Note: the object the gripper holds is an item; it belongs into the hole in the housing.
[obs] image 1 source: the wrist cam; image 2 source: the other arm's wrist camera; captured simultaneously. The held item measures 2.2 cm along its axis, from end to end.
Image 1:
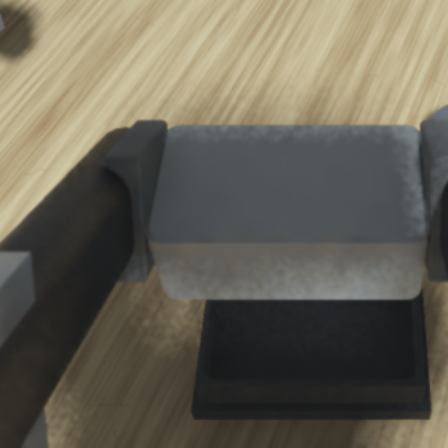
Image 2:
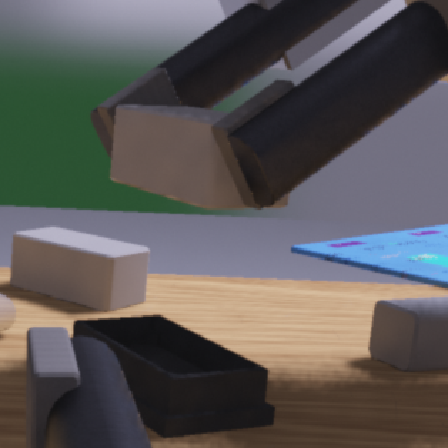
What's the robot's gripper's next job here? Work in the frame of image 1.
Move the item 2.4 mm right and 3.0 mm away from the camera. Then push it straight in.
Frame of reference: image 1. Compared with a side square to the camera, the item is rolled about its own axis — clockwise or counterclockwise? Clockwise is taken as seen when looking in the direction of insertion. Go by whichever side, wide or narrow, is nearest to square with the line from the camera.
clockwise
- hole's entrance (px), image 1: (312, 323)
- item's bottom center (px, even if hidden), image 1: (295, 241)
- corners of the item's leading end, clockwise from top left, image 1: (185, 190), (410, 190), (417, 297), (167, 297)
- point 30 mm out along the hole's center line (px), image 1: (308, 261)
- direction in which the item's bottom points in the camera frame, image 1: [0.00, 0.70, 0.72]
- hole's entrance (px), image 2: (165, 342)
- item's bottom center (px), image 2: (193, 193)
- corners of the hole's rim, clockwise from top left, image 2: (79, 320), (158, 315), (261, 367), (173, 375)
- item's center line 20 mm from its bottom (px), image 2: (200, 120)
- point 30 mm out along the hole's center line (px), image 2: (174, 239)
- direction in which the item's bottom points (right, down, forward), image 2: [-0.05, 0.98, 0.21]
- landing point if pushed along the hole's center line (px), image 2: (178, 343)
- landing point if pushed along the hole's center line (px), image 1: (303, 336)
